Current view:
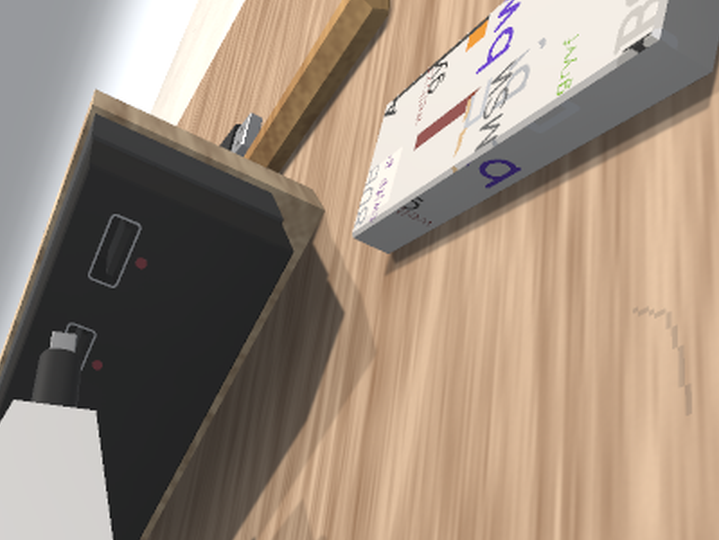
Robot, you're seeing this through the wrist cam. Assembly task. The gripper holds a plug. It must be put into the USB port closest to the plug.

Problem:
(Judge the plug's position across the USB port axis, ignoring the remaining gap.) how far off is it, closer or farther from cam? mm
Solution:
closer, 3.2 mm
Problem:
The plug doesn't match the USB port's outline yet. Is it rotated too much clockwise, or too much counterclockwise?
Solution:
It's rotated too much counterclockwise.
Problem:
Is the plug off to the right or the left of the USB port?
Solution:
It's off to the left.
